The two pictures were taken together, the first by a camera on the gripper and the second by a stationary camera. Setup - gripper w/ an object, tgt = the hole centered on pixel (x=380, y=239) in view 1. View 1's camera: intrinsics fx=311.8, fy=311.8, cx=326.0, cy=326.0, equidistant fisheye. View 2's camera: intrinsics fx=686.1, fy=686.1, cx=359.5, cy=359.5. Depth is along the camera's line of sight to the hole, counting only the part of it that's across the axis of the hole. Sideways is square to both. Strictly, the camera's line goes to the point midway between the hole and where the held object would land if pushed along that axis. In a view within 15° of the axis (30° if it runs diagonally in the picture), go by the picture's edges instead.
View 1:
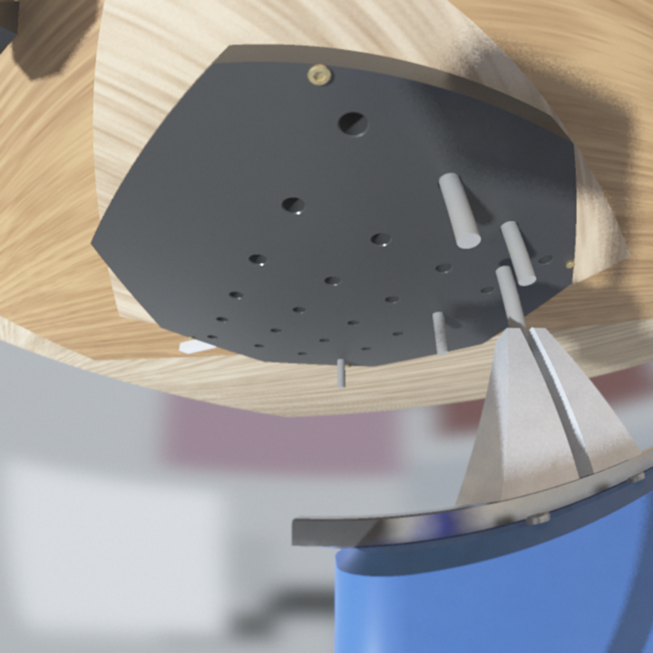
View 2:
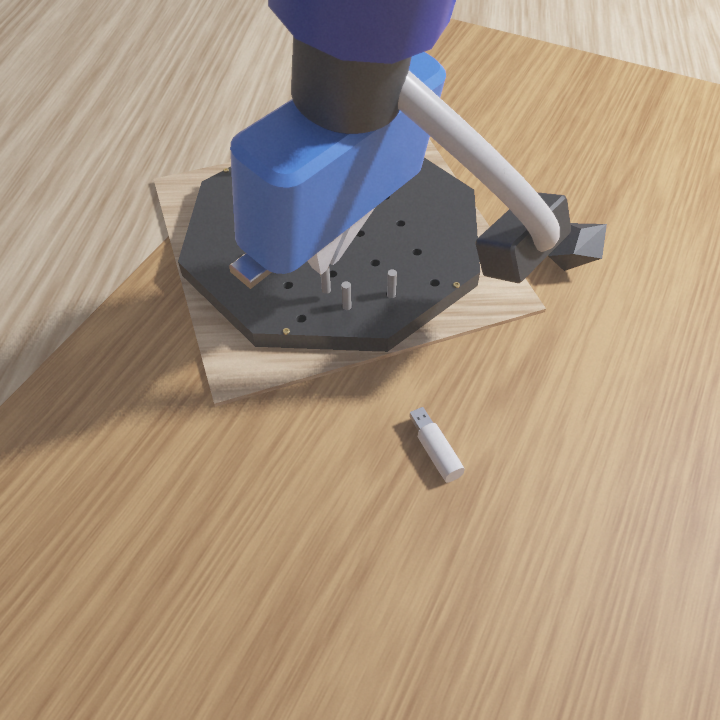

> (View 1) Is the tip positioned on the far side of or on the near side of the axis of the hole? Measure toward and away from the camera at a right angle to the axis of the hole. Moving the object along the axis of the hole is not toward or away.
far side
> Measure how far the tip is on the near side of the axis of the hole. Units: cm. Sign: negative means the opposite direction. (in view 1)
-2.06
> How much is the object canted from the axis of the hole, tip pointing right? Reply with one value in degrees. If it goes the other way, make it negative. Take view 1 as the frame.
0
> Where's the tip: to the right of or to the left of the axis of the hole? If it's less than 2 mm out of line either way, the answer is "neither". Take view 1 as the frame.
right
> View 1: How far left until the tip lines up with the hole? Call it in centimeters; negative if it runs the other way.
+3.55
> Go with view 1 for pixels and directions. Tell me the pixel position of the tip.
(503, 270)
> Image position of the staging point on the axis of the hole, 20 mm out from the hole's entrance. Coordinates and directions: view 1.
(386, 300)
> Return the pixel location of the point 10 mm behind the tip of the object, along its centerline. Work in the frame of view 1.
(510, 297)
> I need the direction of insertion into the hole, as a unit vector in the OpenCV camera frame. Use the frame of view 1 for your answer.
[0.01, -0.92, 0.38]
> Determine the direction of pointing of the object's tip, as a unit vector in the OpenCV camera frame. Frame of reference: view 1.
[0.00, -0.92, 0.38]
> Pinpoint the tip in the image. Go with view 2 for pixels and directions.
(326, 290)
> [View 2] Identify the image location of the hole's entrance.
(375, 262)
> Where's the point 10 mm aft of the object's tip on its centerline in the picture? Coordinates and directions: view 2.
(325, 278)
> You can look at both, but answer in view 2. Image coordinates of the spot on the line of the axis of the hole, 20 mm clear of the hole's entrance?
(375, 238)
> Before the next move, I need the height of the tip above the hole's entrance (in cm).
0.64
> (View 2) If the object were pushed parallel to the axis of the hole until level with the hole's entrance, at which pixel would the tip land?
(326, 297)
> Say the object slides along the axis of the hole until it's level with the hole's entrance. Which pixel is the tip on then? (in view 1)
(498, 254)
